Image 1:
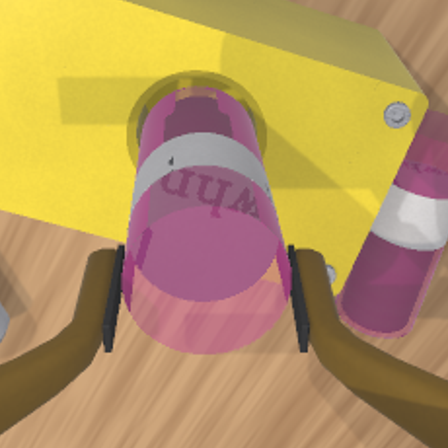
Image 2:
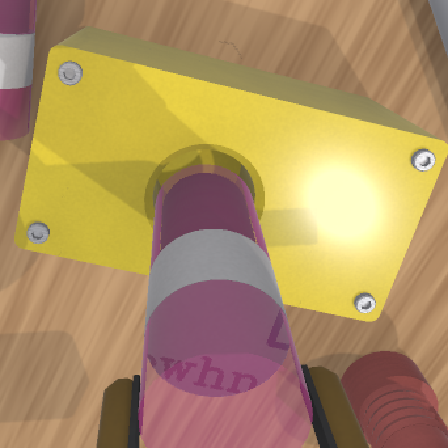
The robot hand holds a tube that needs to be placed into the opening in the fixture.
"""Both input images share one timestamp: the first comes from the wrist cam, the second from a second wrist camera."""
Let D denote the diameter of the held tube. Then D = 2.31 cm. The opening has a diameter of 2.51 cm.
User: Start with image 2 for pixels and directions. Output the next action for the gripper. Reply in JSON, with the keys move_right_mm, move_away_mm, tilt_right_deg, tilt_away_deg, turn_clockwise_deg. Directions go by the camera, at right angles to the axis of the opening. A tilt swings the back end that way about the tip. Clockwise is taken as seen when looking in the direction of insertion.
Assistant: {"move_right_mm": 0.4, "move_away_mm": -0.5, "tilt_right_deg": 2, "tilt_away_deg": -4, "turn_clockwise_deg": 0}
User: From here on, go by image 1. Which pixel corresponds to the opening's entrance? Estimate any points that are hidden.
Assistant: (196, 139)
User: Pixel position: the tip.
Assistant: (198, 140)
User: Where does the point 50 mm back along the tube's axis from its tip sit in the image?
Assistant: (204, 251)
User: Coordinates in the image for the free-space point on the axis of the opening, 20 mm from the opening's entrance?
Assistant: (195, 181)
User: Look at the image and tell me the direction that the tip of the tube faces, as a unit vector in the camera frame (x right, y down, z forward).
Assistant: [-0.03, -0.44, 0.90]
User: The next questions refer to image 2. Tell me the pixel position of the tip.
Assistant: (204, 207)
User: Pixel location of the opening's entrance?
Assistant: (204, 201)
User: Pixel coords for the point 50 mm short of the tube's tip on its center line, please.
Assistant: (219, 365)
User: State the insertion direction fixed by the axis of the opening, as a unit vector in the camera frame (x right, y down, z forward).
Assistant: [-0.03, -0.29, 0.96]
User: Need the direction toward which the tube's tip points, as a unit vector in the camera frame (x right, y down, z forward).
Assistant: [0.00, -0.36, 0.93]
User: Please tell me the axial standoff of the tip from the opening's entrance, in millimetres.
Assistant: 2.2 mm
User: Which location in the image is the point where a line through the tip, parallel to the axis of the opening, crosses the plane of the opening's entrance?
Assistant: (203, 203)
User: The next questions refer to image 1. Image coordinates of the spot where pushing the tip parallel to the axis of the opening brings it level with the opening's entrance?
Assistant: (198, 136)
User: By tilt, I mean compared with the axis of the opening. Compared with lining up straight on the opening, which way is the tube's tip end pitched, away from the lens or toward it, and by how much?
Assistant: Away from the lens, 4°
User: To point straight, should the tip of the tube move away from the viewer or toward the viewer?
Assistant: toward
